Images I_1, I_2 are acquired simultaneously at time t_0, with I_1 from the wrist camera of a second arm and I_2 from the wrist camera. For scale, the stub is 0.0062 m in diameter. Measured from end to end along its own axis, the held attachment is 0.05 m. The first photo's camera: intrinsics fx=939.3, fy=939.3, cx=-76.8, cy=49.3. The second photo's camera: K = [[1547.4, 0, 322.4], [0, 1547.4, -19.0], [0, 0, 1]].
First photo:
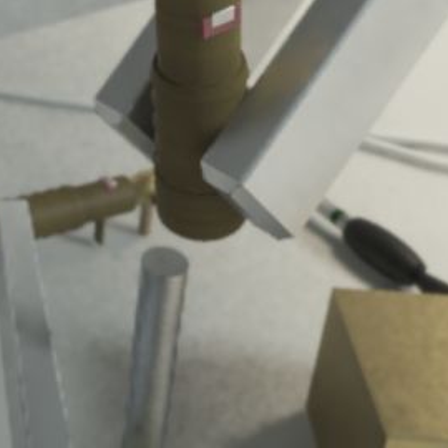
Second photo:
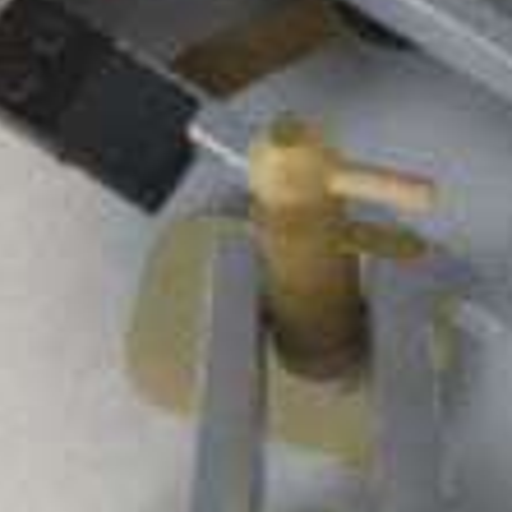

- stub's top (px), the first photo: (165, 261)
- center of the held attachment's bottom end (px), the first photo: (201, 208)
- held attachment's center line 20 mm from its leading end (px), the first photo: (199, 89)
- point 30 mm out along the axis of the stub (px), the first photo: (189, 61)
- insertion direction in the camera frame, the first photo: [0.02, 0.89, 0.45]
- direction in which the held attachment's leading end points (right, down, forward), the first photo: [0.19, 0.78, 0.60]
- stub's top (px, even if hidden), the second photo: (348, 333)
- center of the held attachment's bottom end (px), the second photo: (320, 336)
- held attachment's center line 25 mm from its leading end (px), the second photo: (306, 248)
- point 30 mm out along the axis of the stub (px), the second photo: (353, 298)
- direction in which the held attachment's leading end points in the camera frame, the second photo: [0.06, 0.55, 0.83]
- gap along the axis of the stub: 9.9 mm
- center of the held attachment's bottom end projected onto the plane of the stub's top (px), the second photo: (320, 346)
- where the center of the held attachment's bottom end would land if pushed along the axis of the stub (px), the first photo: (192, 270)
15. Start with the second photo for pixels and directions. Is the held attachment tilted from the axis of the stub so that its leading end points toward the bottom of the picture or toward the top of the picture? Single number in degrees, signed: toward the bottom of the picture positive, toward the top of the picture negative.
14
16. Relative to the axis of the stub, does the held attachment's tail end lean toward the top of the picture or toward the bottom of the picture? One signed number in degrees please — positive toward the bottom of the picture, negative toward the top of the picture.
-14
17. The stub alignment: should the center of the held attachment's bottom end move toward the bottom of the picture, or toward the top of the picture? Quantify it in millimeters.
1.6 mm up
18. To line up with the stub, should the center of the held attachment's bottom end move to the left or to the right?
right
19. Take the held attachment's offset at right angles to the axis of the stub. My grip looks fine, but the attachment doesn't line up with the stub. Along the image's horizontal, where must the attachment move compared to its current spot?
To the right of it.
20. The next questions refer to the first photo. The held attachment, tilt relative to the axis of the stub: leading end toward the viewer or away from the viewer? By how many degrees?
13 degrees away
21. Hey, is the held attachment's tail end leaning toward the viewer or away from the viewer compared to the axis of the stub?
toward
